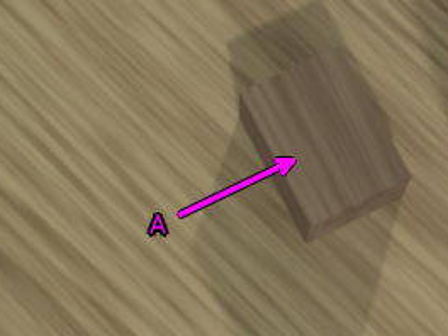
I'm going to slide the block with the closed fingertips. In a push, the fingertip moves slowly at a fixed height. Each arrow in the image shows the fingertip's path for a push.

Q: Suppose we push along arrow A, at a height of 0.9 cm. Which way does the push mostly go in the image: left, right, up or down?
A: right

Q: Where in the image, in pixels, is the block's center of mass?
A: [322, 146]

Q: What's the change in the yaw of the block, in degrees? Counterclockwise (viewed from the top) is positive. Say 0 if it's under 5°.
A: 0
